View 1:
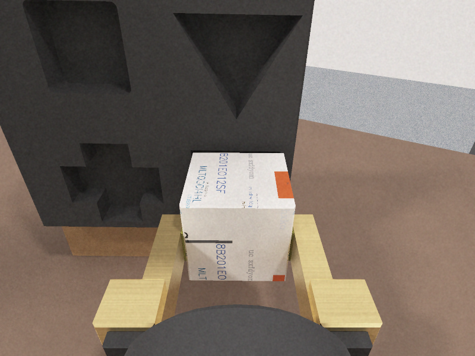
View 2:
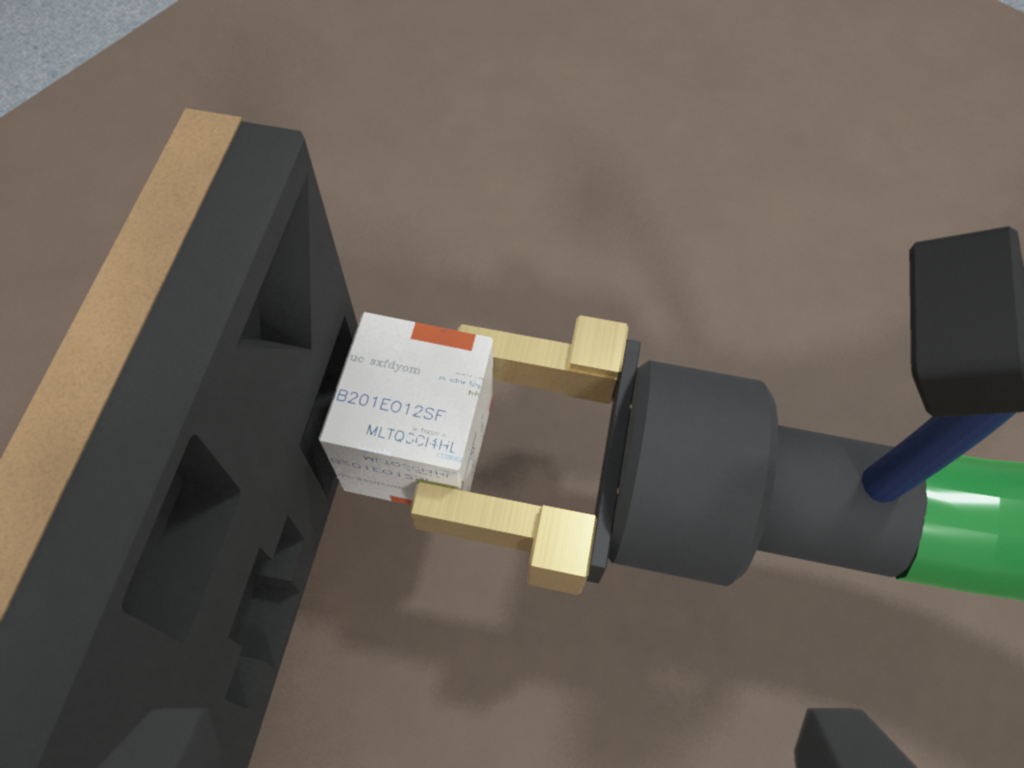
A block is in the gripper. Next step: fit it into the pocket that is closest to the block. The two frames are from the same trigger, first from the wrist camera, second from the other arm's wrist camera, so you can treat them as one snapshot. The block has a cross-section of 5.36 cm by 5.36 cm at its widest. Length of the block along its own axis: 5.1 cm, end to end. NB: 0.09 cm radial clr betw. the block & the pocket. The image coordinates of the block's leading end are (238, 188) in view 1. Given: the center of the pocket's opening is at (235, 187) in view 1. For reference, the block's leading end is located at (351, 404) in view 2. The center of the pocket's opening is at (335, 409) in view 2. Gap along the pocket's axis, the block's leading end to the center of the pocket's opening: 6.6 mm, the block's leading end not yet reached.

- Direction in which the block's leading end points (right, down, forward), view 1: [0.01, -0.56, 0.83]
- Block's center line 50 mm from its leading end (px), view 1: (237, 246)
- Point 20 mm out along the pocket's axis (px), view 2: (384, 419)

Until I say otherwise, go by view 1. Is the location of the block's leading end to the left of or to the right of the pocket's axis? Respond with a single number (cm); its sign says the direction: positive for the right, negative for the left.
0.21

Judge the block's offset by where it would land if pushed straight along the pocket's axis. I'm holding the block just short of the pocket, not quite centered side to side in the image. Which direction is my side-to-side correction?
Leftward.
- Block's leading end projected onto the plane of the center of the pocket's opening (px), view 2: (335, 401)

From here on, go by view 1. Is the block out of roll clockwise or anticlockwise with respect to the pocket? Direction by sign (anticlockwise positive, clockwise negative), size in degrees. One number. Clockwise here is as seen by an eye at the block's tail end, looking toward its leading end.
1

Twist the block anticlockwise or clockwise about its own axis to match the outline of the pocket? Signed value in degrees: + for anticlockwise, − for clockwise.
-1

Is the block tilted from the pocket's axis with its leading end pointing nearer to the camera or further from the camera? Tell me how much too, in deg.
Nearer, 1 degree

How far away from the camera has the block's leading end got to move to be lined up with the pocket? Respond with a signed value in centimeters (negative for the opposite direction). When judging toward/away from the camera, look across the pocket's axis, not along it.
0.38
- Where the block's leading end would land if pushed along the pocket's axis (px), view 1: (238, 182)
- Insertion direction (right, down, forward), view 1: [0.00, -0.55, 0.83]
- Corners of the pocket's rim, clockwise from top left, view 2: (344, 314), (365, 381), (327, 498), (298, 445)
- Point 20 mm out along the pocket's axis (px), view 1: (234, 206)
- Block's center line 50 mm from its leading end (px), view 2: (475, 430)
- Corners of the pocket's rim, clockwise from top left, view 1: (190, 150), (280, 151), (273, 219), (195, 218)
